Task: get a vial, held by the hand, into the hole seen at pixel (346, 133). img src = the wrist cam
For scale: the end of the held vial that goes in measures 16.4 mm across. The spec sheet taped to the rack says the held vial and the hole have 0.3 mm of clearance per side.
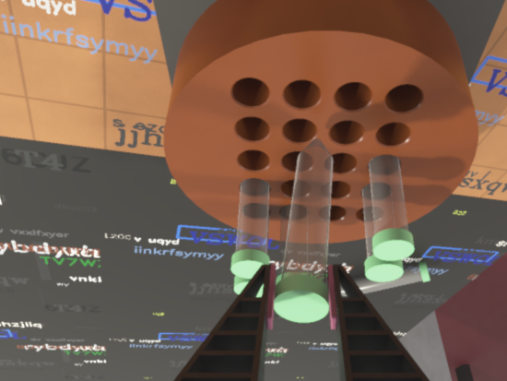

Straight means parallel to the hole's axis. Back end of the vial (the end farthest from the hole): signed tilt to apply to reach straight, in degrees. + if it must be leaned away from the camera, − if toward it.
11°
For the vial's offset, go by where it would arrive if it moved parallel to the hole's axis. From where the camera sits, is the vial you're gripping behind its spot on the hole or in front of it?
In front
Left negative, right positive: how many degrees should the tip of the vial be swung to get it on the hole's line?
-4°
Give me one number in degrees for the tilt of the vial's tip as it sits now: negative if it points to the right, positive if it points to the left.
-4°
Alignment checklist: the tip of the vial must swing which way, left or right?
left
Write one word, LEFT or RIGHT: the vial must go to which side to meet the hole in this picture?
RIGHT
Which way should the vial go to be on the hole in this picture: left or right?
right
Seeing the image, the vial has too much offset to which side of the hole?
The left
